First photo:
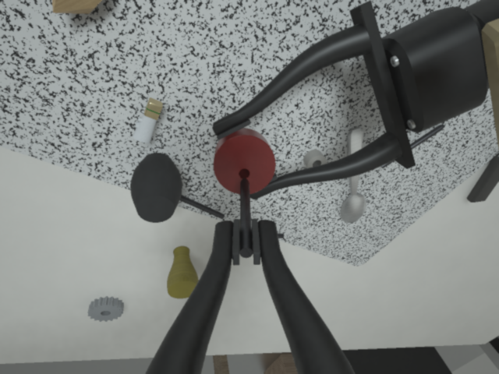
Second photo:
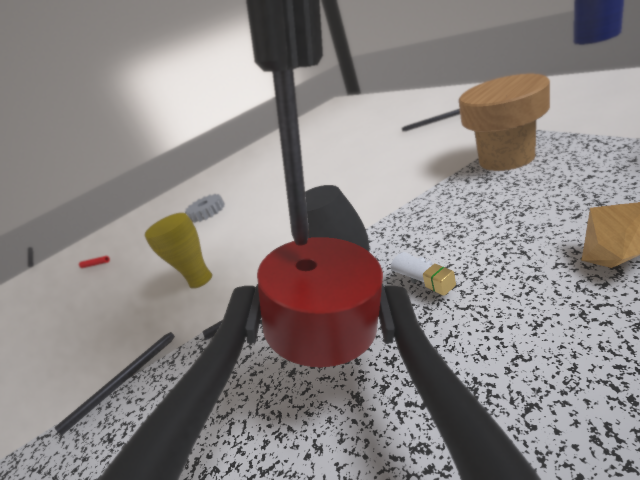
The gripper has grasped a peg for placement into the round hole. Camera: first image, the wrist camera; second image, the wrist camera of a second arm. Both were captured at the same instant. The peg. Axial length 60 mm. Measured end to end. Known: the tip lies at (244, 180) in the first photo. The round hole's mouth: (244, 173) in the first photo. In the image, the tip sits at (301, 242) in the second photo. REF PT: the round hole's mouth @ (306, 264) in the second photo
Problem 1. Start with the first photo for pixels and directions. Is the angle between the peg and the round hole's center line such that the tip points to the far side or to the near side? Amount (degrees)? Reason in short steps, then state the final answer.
If it were straight, the peg would be seen about 21° from end-on
It's seen about 27° from end-on
Its tail end leans 27 - 21 = 6° to the far side, so its tip points to the near side
Final answer: 6 deg to the near side
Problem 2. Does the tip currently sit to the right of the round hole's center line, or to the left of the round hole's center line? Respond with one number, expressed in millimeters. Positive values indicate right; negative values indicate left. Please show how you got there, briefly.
Tip at (244, 180), round hole at (244, 173)
Gap along the axis ≈ 6.9 mm
Pushed straight in, it lands at (244, 176)
Its miss has a component of 0.7 px left
Scale that way ≈ 1.73 px/mm
Offset = 0.7 / 1.73 = 0.4 mm
Final answer: -0.4
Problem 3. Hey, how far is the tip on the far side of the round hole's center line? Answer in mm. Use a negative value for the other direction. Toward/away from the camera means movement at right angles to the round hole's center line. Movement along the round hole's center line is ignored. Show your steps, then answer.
The first photo: tip at (244, 180), round hole at (244, 173)
The second photo: tip at (301, 242), round hole at (306, 264)
Let g be the gap along the axis, d the offset away from the first photo's camera, and s the offset to the right in the first photo
s ≈ -0.4 mm
In the first photo it looks 3.7 mm out along the axis: 0.34 g + 0.94 d = 3.7
In the second photo it looks 6.2 mm out along the axis: 0.81 g + 0.21 d - 0.54 s = 6.2
Solving: g = 7.0 mm, d = 1.4 mm
Final answer: 1.4
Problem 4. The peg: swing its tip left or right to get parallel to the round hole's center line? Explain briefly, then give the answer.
Tip at (244, 180)
50 mm back along its center line: (245, 236)
If it were straight, that would be at (251, 225)
The difference has a component of 7.3 px left
At about 2.49 px/mm, that's 7.3 / 2.49 = 2.9 mm
Its tail end leans asin(2.9 / 50) = 3° that way, so its tip points right
Final answer: Left
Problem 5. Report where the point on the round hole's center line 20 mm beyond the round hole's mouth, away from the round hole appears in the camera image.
(246, 187)
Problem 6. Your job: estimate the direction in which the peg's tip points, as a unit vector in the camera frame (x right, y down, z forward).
[-0.02, -0.47, 0.88]
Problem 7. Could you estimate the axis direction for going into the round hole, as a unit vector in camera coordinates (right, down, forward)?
[-0.07, -0.38, 0.92]
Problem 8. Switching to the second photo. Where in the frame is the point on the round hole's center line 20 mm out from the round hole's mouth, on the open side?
(304, 202)
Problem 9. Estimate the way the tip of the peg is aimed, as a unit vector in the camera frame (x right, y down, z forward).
[0.07, 0.89, 0.45]
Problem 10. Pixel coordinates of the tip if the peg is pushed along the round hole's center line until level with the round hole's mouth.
(301, 262)
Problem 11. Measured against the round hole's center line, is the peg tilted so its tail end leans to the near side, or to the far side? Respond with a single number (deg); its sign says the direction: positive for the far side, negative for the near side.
5
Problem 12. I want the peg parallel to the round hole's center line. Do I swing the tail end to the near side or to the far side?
Near side
